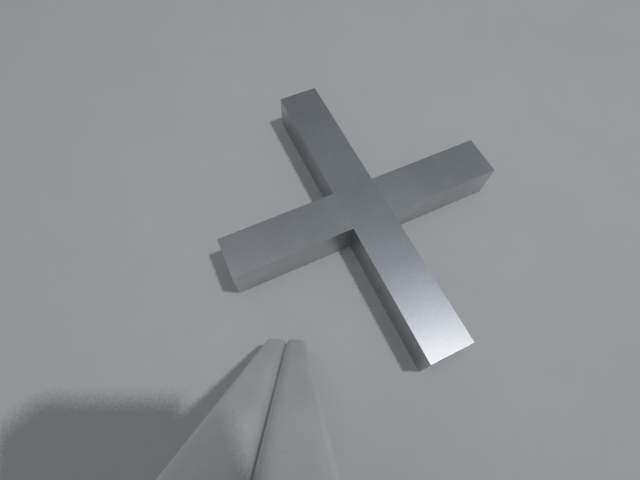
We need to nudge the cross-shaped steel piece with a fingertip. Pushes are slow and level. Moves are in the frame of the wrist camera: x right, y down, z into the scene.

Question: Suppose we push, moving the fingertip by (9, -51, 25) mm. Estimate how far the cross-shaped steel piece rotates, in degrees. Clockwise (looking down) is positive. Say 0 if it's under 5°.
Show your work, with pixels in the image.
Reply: The push goes from (286, 347) to (312, 203).
In the image, it goes mostly up.
The center of mass is at (360, 213).
The push's line passes left of the center of mass.
Pushing up, left of the center of mass, turns it clockwise.
Answer: 21
